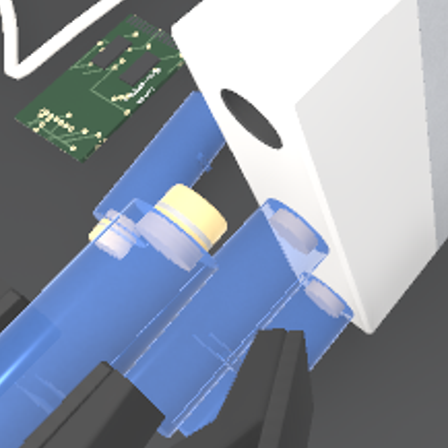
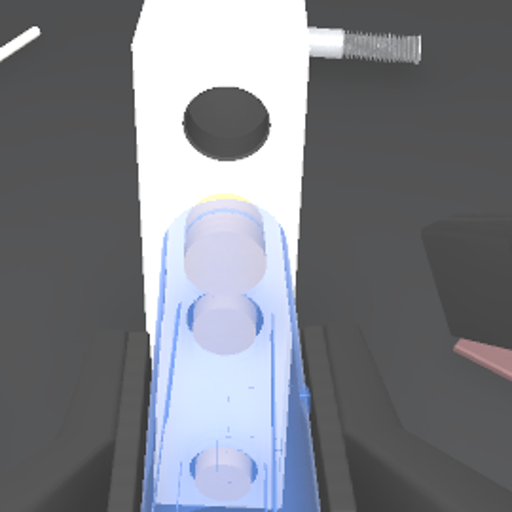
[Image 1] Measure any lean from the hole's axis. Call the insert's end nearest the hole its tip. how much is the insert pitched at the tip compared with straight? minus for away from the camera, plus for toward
-2°
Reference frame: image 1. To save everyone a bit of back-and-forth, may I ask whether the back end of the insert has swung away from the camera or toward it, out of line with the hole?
Toward
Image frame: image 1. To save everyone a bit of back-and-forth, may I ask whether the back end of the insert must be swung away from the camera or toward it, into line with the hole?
Away
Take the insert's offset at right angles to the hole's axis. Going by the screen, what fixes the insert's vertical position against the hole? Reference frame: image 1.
Bring it higher
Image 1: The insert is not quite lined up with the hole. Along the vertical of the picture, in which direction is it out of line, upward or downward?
Downward
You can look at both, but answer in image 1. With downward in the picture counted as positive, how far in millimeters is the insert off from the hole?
+4.5 mm
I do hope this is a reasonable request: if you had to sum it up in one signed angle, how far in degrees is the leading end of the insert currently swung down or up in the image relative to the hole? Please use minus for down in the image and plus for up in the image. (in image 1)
+2°
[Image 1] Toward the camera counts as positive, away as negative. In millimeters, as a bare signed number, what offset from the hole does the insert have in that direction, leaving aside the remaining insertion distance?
-6.4
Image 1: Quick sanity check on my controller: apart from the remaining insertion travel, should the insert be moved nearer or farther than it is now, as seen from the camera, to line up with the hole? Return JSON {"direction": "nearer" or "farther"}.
{"direction": "nearer"}
